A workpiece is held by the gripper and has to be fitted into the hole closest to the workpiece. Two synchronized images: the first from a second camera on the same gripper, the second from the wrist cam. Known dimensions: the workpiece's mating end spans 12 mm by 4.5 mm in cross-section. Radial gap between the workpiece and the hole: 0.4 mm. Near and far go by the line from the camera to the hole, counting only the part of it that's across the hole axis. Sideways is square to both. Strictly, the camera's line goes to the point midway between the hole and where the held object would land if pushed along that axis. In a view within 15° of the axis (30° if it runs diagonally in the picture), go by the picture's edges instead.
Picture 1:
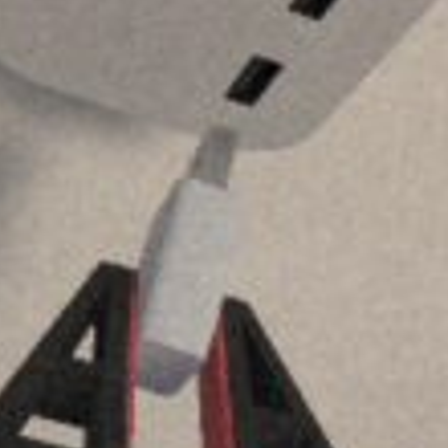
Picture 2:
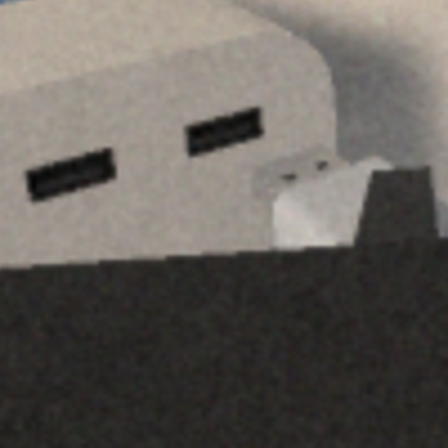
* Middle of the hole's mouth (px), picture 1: [253, 81]
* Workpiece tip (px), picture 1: [214, 147]
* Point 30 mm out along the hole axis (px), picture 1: [225, 252]
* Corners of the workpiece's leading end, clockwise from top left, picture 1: [212, 121], [241, 132], [215, 171], [188, 161]
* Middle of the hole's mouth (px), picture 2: [225, 131]
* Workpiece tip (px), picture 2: [286, 169]
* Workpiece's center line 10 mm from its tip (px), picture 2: [323, 198]
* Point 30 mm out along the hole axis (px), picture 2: [331, 204]
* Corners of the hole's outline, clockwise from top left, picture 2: [183, 126], [261, 105], [264, 137], [187, 159]
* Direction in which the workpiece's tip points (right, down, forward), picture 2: [-0.56, -0.41, 0.72]
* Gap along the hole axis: 11 mm
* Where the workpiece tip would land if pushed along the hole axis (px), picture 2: [250, 144]
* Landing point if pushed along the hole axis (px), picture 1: [224, 88]
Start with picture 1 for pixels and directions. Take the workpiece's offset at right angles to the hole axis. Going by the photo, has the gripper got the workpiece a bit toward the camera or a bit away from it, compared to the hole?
A bit away from the camera, 3 mm.
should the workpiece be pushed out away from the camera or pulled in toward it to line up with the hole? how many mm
pulled in toward the camera, 3 mm
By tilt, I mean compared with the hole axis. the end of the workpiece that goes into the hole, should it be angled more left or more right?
left
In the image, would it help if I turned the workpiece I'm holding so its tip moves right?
No
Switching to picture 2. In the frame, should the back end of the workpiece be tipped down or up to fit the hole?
up
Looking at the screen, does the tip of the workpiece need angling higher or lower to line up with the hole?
Lower
